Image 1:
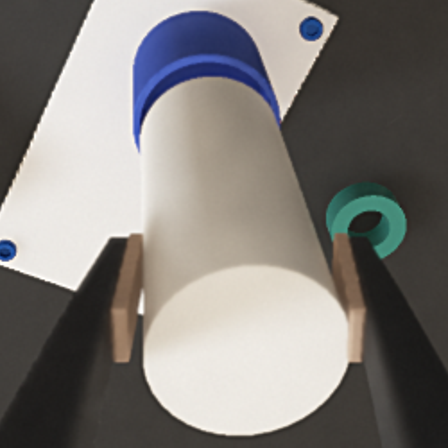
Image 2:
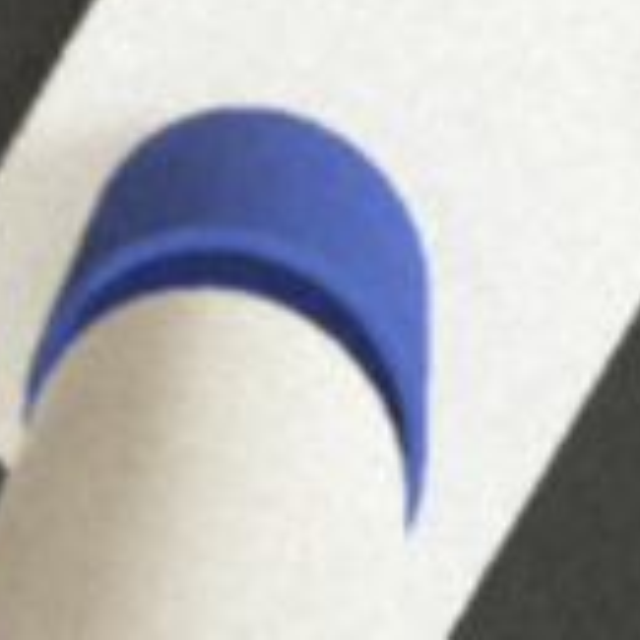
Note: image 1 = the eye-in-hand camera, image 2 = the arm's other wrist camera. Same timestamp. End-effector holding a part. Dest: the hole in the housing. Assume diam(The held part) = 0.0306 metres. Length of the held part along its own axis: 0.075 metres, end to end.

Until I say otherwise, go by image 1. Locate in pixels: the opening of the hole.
(207, 125)
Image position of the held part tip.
(210, 142)
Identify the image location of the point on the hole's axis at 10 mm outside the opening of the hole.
(210, 143)
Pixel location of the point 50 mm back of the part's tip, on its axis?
(232, 262)
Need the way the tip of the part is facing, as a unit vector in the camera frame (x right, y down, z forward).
[-0.11, -0.43, 0.89]
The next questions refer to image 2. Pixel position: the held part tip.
(211, 483)
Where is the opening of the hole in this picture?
(222, 435)
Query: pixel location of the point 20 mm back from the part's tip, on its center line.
(186, 607)
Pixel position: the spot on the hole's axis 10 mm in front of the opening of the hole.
(210, 489)
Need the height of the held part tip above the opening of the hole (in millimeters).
9.0 mm
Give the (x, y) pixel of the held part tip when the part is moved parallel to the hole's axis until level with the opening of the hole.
(221, 435)
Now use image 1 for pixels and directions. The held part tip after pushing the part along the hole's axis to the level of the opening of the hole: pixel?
(207, 125)
